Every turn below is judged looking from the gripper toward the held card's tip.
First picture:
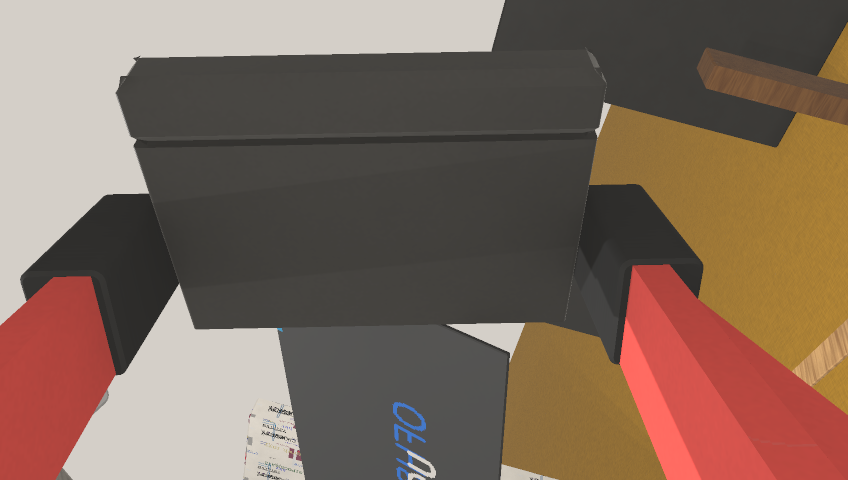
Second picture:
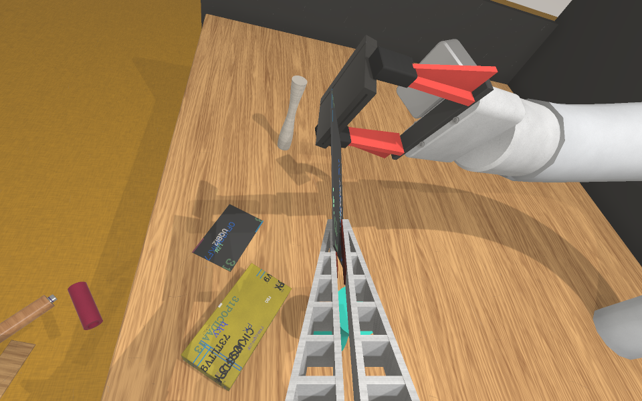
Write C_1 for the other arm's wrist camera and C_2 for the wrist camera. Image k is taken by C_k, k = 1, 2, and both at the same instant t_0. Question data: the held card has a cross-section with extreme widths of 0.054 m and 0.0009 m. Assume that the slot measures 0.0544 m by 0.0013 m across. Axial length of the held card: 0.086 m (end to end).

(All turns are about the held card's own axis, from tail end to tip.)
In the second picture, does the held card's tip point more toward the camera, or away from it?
Away
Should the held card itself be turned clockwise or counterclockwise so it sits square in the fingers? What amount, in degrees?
Clockwise, 9°
